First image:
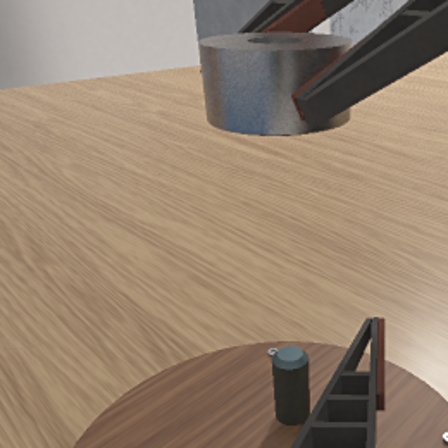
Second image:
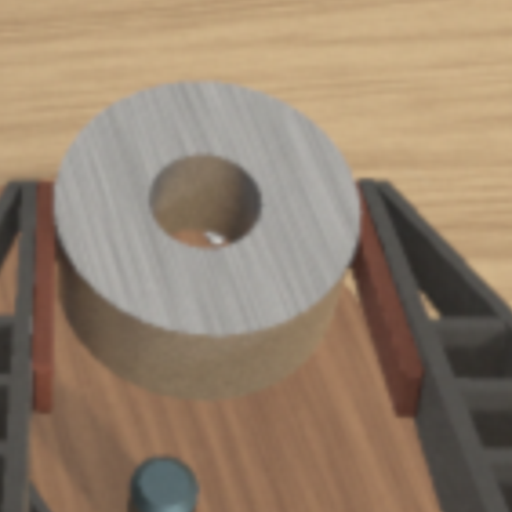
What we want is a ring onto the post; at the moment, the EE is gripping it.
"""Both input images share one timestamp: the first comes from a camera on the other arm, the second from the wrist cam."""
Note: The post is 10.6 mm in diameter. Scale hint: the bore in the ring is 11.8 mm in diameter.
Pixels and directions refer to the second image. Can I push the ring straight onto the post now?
Yes. It's lined up and straight, so push it straight on.
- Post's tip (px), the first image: x=289, y=353
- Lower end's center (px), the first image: x=279, y=117
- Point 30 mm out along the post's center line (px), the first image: x=285, y=258
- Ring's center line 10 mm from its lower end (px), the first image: x=277, y=69
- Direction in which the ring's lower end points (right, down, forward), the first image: [0.00, 0.85, 0.53]
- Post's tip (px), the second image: x=164, y=483
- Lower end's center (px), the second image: x=194, y=274
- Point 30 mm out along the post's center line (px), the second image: x=176, y=400
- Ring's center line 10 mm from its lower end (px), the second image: x=201, y=228
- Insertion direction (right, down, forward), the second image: [0.07, 0.56, 0.82]
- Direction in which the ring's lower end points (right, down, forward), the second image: [0.07, 0.56, 0.82]
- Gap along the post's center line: 64.7 mm
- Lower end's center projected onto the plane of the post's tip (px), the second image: x=163, y=485
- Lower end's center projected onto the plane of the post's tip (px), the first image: x=290, y=353
